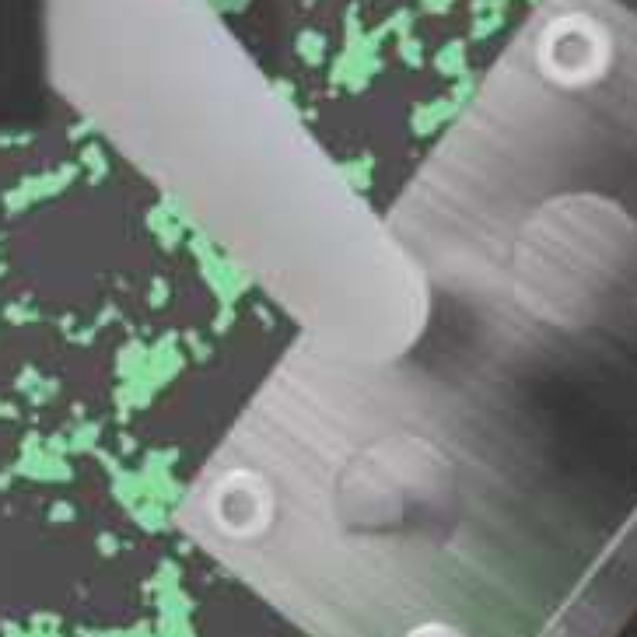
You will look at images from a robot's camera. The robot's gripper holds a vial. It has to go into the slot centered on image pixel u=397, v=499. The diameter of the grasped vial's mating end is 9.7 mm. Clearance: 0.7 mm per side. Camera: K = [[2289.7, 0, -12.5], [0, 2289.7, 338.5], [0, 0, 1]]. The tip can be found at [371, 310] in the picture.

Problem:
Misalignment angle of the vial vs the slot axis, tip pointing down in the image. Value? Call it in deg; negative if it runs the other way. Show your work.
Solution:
Tip at [371, 310]
50 mm back along its center line: [166, 83]
If it were straight, that would be at [157, 234]
The difference has a component of 153.1 px up in the image
At about 16.54 px/mm, that's 153.1 / 16.54 = 9.3 mm
Its rear end leans asin(9.3 / 50) = 11° that way, so its tip points down in the image
=> 11
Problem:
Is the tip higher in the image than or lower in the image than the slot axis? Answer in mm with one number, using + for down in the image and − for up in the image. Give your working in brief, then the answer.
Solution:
Tip at [371, 310], slot at [397, 499]
Gap along the axis ≈ 10.9 mm
Pushed straight in, it lands at [405, 321]
Its miss has a component of 177.3 px up in the image
Scale that way ≈ 11.97 px/mm
Offset = 177.3 / 11.97 = 14.8 mm
=> -14.8
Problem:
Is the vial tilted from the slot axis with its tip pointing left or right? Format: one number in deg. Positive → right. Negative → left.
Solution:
0
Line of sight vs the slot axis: 14 degrees
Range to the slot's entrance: 19.4 cm
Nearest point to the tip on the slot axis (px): [363, 497]
